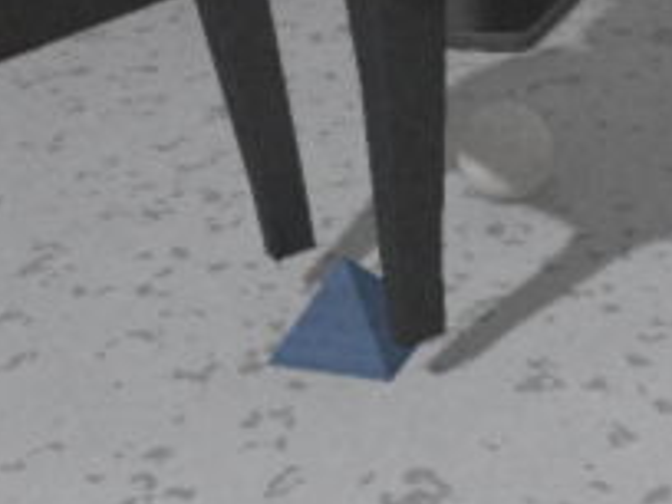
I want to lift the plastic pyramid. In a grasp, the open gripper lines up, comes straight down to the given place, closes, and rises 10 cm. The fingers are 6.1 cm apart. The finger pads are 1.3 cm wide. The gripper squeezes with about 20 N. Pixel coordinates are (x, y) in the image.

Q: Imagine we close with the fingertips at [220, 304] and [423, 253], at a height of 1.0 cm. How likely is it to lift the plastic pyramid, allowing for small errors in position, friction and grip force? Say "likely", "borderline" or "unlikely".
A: unlikely
